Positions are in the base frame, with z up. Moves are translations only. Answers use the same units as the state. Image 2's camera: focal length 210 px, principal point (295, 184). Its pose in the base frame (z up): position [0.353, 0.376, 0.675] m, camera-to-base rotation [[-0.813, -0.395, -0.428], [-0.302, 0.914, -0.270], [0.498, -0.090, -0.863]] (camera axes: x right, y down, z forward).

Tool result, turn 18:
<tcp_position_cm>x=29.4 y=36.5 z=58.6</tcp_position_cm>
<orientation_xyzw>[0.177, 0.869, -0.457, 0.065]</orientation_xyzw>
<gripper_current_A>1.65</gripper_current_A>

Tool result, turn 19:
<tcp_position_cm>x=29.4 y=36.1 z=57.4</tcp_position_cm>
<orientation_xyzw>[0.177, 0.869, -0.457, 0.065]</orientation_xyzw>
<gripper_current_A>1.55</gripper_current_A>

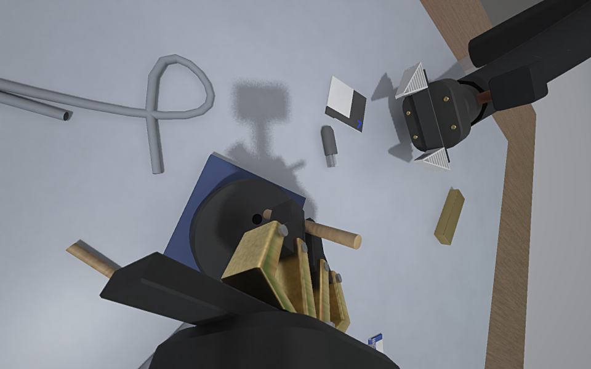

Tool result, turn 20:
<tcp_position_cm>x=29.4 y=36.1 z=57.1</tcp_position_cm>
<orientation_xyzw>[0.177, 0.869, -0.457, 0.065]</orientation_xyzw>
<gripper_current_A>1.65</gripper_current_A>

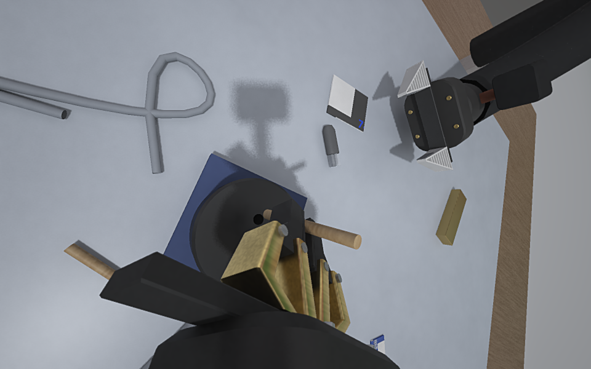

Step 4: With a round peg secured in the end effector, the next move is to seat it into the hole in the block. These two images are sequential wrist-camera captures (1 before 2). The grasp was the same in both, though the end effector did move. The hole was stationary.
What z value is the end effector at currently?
57.1
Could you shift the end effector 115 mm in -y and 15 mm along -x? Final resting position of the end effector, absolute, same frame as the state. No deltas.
x=27.9 y=24.6 z=57.1
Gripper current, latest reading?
1.65 A
